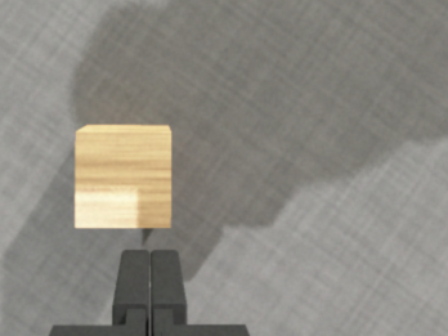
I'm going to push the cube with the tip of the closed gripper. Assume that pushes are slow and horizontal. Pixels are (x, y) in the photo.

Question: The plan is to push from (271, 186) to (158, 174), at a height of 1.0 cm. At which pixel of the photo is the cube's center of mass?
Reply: (125, 172)

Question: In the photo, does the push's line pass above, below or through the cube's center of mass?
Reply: Through it

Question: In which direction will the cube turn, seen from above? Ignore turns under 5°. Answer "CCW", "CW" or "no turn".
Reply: no turn
